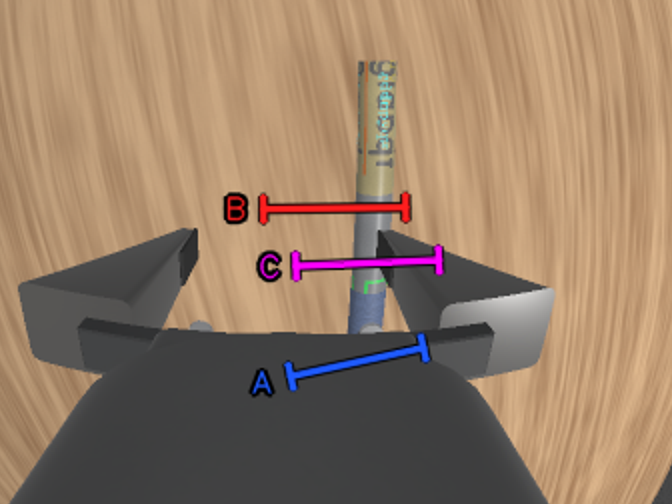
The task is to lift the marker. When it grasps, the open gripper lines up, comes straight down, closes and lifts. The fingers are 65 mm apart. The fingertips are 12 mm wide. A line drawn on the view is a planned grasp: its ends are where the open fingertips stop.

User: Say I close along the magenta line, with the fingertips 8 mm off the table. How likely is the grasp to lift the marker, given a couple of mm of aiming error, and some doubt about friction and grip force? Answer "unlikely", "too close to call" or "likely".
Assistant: likely
